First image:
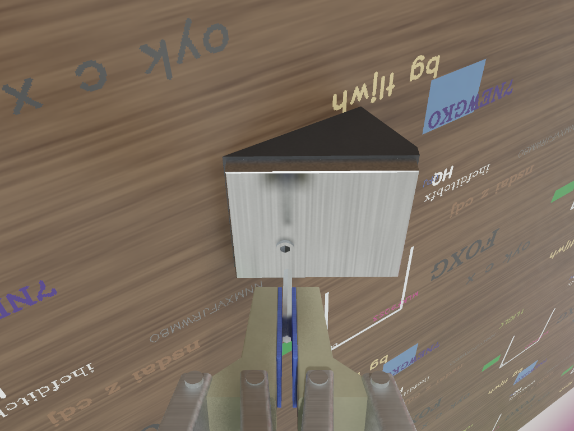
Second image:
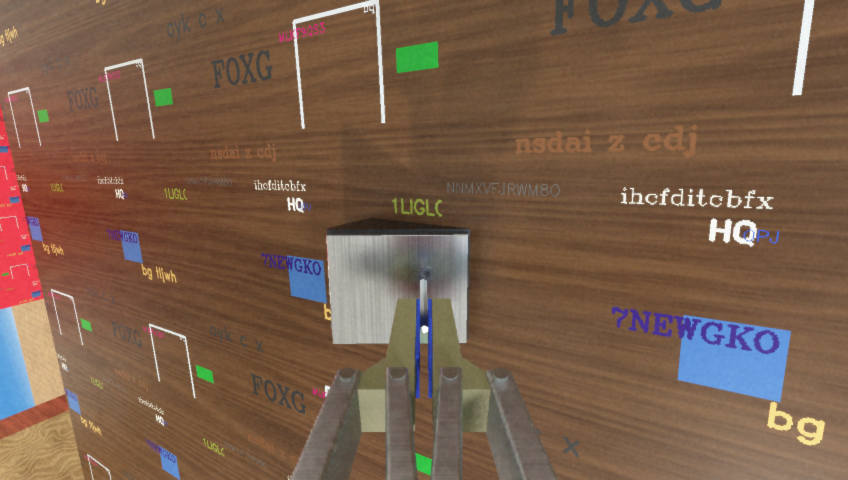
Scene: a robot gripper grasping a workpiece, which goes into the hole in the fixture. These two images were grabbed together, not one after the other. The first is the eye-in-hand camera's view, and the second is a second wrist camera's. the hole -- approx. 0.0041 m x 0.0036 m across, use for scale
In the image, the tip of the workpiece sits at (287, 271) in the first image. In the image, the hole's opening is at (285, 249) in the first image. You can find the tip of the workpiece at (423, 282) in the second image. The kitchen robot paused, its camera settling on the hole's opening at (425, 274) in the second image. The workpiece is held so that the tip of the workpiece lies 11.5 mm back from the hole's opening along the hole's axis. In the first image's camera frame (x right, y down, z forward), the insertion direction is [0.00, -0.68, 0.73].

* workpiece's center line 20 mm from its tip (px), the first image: (287, 308)
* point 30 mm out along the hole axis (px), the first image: (285, 313)
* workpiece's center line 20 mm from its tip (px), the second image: (423, 307)
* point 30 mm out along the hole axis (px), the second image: (425, 296)
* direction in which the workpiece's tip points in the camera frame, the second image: [-0.01, -0.42, 0.91]
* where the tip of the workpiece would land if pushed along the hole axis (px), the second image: (423, 274)
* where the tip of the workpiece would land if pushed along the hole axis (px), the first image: (287, 249)
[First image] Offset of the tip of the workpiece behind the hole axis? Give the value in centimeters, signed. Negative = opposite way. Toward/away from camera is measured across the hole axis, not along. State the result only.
0.0
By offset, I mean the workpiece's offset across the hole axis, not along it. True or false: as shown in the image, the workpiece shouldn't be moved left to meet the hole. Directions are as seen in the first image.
False
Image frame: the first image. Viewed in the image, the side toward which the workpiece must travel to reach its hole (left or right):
Left
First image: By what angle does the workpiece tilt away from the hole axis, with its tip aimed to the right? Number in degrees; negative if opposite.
1
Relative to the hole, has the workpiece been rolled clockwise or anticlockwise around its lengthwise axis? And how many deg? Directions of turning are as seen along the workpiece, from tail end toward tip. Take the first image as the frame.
Can't tell exactly from this view: probably between 16° clockwise and 17° anticlockwise. I'd look again from closer, or from another side.
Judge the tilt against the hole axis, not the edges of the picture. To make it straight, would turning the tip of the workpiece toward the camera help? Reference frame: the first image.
Yes
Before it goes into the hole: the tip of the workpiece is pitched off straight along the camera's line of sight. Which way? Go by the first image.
Away from the lens
